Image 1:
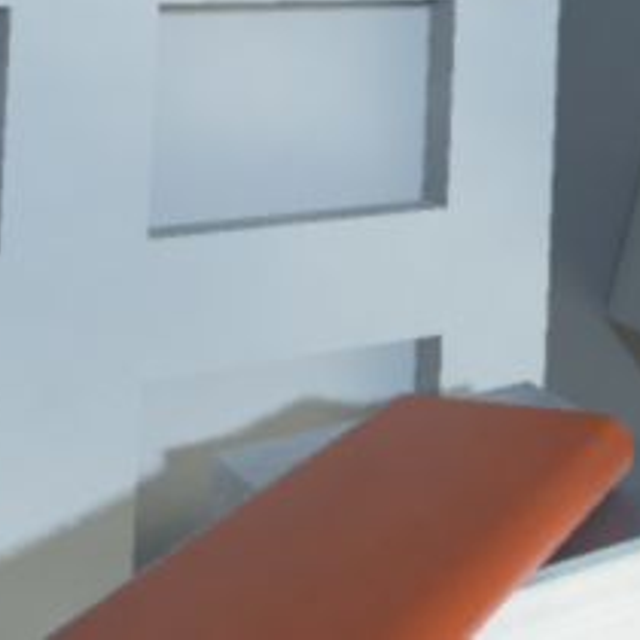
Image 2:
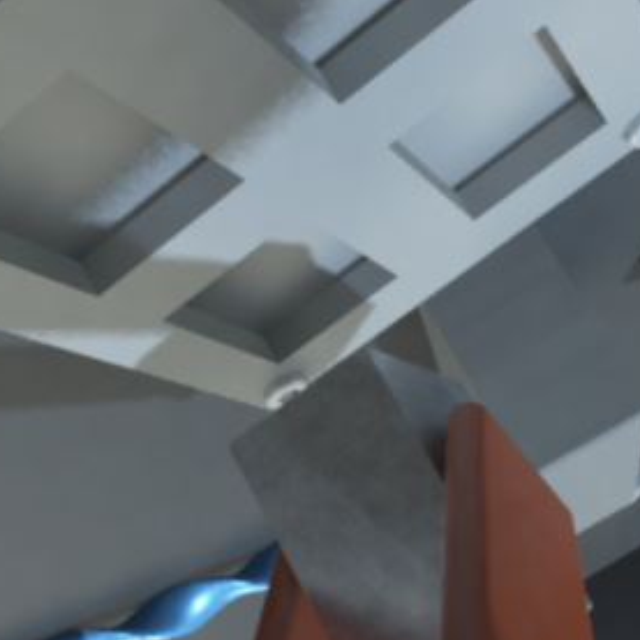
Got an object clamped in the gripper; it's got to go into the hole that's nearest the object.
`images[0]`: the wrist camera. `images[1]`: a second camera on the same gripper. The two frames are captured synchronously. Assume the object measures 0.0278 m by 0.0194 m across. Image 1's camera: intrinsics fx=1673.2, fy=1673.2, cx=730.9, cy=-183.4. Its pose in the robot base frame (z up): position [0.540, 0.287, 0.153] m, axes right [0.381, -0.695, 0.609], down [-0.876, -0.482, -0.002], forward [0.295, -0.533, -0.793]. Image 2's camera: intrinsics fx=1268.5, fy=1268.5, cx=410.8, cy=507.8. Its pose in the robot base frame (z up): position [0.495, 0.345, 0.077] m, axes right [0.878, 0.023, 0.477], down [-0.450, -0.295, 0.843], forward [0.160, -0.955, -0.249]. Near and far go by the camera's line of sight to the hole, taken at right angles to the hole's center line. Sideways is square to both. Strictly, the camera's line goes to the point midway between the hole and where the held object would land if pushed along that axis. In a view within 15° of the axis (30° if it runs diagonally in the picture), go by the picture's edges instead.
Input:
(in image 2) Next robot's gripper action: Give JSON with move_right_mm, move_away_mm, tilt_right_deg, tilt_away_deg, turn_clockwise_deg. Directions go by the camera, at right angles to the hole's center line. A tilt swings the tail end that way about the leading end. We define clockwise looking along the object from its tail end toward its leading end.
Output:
{"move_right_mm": 0.1, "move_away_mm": -0.1, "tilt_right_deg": 0, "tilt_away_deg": 0, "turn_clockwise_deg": 2}
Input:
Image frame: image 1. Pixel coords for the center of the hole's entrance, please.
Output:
(295, 469)
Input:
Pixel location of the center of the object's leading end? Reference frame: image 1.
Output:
(376, 530)
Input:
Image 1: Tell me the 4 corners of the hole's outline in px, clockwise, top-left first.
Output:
(141, 381), (442, 334), (433, 547), (129, 621)
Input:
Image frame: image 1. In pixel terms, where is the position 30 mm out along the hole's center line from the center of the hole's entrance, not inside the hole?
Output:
(455, 591)
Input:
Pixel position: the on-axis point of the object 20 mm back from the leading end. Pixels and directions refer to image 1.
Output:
(497, 625)
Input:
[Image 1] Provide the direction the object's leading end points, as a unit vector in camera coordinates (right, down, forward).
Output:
[-0.61, 0.00, 0.79]
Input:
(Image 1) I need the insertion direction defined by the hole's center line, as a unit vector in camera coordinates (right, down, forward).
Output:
[-0.61, 0.00, 0.79]
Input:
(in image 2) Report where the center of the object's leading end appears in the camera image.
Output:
(350, 408)
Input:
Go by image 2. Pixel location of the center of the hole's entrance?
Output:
(288, 297)
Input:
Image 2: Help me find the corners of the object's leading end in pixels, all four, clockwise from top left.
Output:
(233, 440), (360, 346), (453, 380), (342, 459)
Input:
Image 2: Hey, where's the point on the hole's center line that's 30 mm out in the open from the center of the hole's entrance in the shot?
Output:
(406, 506)
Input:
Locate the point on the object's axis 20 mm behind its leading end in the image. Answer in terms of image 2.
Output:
(431, 554)
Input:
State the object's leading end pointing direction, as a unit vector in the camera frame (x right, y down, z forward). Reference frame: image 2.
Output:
[-0.47, -0.85, 0.25]
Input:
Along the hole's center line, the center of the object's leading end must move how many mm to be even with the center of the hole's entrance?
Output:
16.2 mm
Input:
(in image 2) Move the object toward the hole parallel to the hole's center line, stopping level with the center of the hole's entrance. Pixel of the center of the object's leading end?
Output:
(287, 297)
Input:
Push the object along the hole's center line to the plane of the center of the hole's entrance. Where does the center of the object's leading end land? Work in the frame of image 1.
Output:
(296, 470)
